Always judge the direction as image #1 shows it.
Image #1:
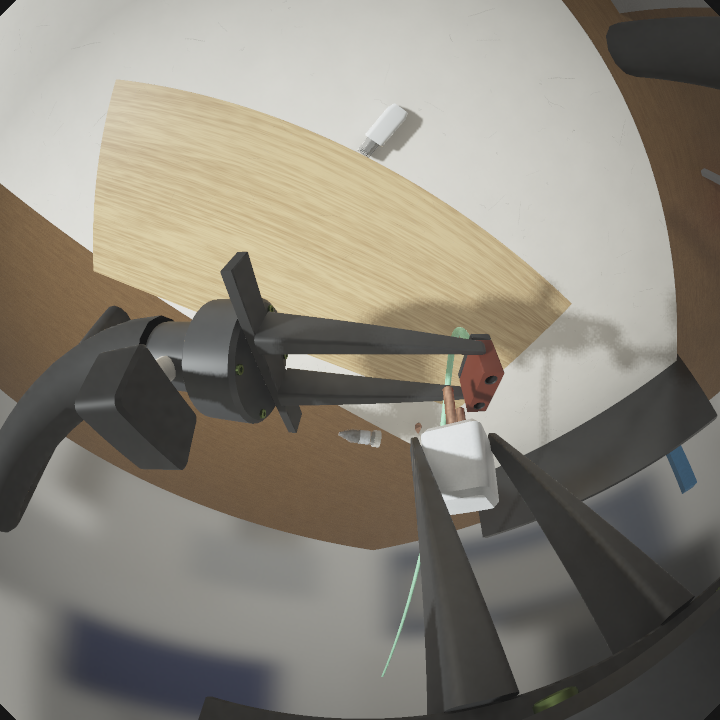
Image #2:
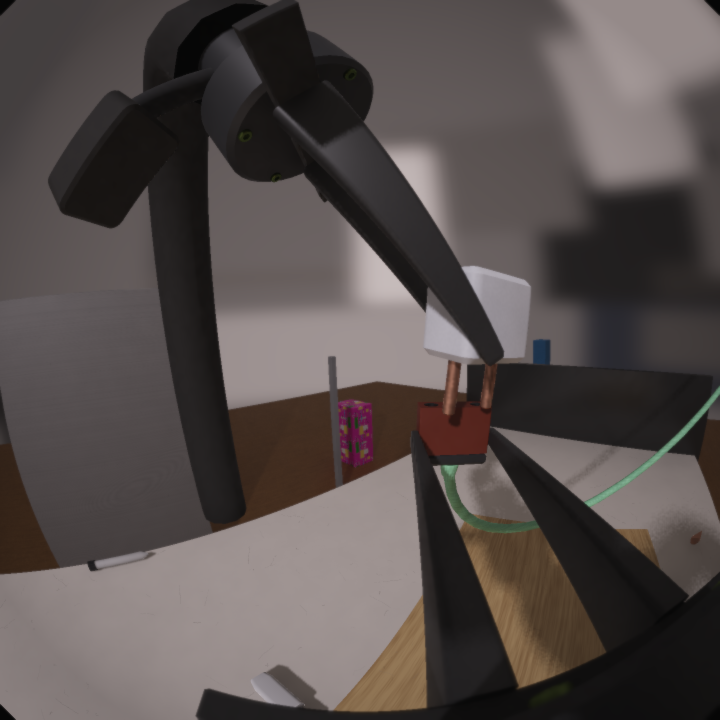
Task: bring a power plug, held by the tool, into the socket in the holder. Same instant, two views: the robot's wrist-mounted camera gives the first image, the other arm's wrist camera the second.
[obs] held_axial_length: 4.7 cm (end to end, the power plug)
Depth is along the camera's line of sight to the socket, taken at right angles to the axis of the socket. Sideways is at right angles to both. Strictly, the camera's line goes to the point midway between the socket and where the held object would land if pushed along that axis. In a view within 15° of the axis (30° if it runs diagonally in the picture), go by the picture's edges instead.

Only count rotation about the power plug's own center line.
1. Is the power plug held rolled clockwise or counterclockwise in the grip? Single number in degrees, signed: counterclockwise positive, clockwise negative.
30

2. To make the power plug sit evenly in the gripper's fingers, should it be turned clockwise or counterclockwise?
Clockwise
